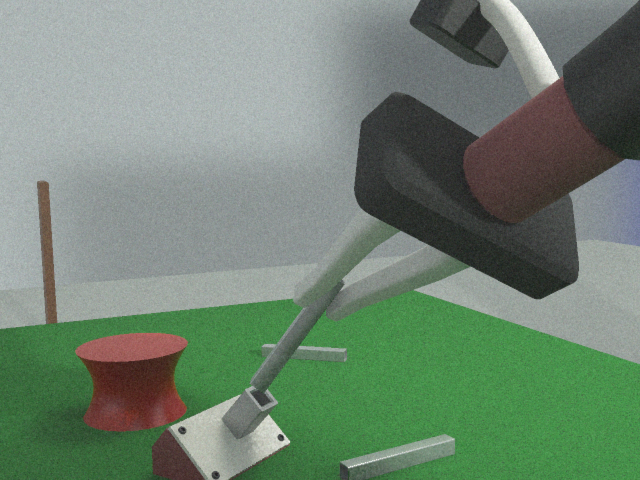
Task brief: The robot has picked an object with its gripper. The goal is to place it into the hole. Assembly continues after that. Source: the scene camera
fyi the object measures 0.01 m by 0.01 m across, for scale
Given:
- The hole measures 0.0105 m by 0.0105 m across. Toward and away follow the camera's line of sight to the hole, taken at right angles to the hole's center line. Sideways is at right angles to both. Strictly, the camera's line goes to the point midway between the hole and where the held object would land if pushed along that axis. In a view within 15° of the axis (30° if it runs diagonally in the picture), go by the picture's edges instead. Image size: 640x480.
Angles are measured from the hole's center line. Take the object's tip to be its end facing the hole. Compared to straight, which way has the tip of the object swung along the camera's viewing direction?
Toward the camera
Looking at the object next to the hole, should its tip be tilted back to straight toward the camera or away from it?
Its tip should be tilted back away from the camera.
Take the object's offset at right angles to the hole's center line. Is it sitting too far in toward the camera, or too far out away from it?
Too far in toward the camera
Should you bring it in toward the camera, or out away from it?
Out away from it
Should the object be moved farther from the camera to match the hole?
Yes
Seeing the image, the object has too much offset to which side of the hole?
The left
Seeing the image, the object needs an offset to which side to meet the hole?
The right
